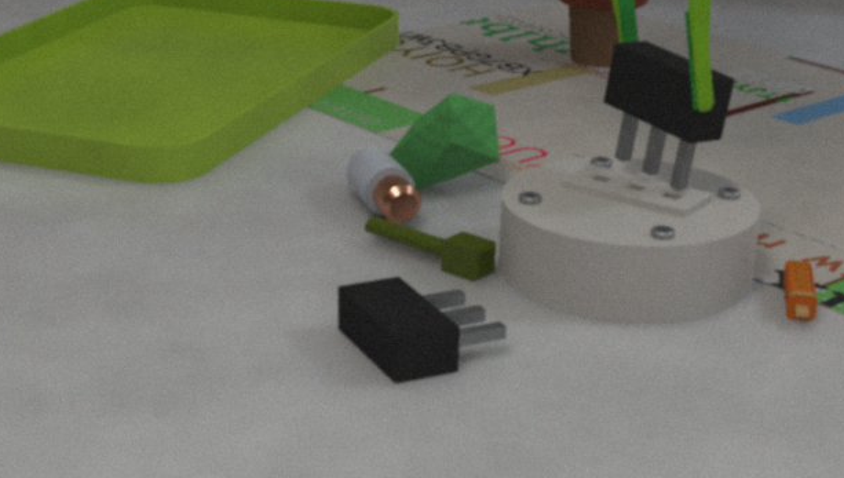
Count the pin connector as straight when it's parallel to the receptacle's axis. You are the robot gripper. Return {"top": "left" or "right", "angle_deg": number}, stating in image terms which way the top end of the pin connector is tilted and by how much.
{"top": "right", "angle_deg": 7}
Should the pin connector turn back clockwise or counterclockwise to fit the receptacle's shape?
counterclockwise
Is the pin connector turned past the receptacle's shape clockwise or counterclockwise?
clockwise
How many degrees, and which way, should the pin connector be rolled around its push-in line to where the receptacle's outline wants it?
17° counterclockwise.
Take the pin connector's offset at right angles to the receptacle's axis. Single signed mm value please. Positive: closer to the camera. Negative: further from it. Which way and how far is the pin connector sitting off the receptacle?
-6.6
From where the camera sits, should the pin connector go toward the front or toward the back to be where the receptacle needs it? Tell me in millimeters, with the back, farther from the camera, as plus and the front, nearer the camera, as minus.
-6.6 mm
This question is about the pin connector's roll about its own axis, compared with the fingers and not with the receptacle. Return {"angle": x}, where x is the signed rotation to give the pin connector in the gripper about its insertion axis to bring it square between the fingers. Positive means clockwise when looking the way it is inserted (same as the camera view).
{"angle": 17}
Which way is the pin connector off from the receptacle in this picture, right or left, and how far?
Right, 3.7 mm
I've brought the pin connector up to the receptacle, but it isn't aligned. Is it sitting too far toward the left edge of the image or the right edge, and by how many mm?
The right edge, 3.7 mm
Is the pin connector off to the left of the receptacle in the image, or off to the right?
It's off to the right.
